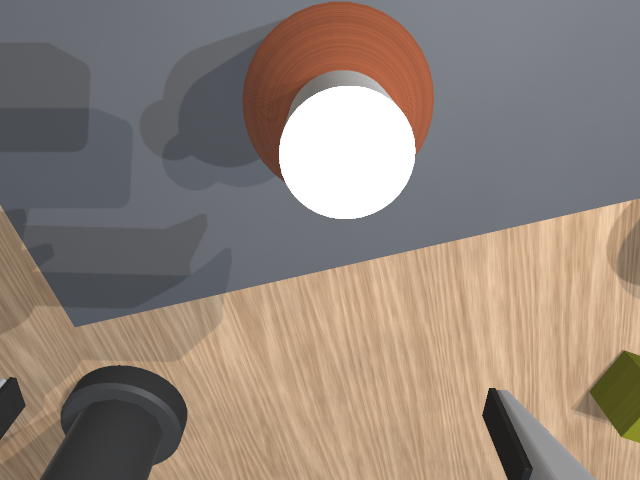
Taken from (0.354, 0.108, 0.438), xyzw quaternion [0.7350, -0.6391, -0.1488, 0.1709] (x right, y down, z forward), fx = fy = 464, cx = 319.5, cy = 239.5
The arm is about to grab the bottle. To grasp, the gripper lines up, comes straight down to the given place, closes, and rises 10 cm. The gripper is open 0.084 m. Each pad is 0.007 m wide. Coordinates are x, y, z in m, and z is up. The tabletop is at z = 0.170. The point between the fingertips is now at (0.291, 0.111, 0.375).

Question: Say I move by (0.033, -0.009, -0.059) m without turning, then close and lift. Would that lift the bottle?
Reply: Yes.
